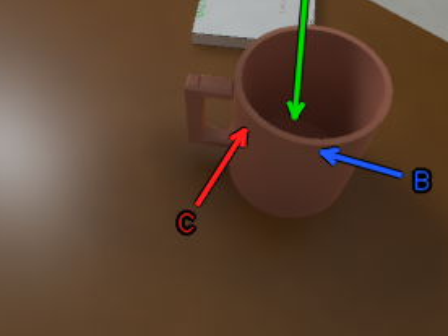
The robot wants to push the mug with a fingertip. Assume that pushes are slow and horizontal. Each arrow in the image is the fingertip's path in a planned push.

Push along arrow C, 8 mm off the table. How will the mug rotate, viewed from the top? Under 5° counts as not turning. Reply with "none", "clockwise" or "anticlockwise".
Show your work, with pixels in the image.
The push goes from (197, 203) to (244, 130).
In the image, it goes mostly up.
The center of mass is at (286, 132). Projected to the push's height, it's at (280, 156).
The push's line passes left of the center of mass.
Pushing up, left of the center of mass, turns it clockwise.
Answer: clockwise
